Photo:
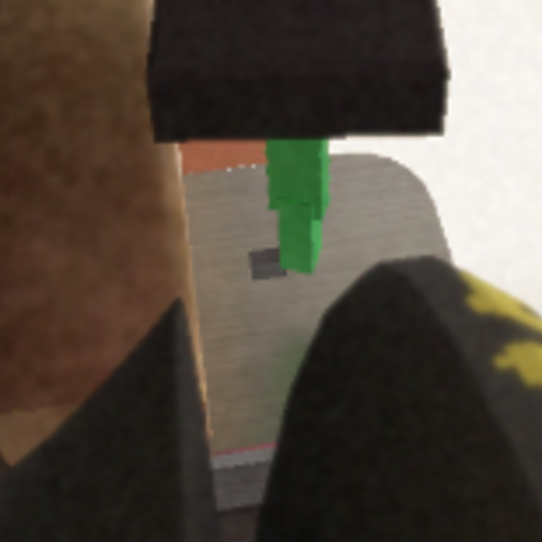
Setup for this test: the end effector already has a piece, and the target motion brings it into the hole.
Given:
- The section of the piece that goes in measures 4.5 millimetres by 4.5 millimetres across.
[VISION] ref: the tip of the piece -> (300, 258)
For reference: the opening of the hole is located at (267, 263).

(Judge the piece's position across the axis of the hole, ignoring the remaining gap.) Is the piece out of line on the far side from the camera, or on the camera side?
On the camera side, 6.5 mm.

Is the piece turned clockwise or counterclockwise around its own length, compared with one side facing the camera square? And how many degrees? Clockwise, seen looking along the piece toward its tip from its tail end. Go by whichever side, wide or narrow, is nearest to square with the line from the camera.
Unclear from this view: somewhere between 25.0 degrees clockwise and 6.0 degrees counterclockwise. I'd look again from closer, or from another side.

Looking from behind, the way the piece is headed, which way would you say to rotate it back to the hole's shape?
Counterclockwise.

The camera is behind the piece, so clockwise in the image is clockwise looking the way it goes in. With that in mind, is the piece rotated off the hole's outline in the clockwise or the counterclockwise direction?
It's rotated off in the clockwise direction.

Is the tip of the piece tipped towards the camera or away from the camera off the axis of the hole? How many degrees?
0.0 degrees

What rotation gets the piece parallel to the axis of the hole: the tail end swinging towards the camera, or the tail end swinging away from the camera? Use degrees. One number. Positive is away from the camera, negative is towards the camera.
0.0

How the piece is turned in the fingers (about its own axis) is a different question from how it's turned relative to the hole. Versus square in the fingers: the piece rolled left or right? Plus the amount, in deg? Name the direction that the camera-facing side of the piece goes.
Unclear from this view: somewhere between 21.0 degrees left and 10.0 degrees right. A closer look or another angle would help.
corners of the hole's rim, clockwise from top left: (248, 251), (281, 246), (287, 276), (252, 281)
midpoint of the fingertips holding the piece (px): (296, 64)
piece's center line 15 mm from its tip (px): (298, 190)
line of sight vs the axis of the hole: 33.5 degrees

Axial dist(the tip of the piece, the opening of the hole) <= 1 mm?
no
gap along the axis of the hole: 10.8 mm
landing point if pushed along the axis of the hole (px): (302, 301)
